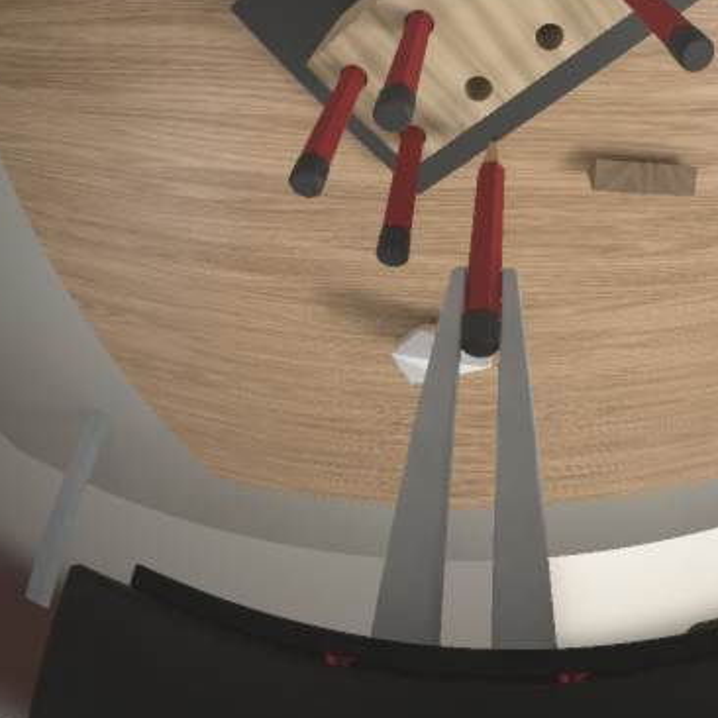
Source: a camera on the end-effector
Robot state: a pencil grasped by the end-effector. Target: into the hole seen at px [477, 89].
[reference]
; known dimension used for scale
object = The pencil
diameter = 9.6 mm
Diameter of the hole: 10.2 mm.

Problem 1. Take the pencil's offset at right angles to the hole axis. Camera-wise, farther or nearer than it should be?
Farther

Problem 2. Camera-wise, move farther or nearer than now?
Nearer

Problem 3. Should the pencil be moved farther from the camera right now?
No

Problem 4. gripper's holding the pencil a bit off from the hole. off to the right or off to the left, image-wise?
to the right

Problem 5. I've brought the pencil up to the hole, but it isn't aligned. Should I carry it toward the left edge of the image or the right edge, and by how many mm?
The left edge, 5.2 mm

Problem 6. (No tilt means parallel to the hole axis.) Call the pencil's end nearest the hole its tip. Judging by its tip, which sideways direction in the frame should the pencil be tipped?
Left

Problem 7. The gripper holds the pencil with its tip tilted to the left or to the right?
The tip is tilted to the right.

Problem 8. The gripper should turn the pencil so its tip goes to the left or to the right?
So the tip goes to the left.
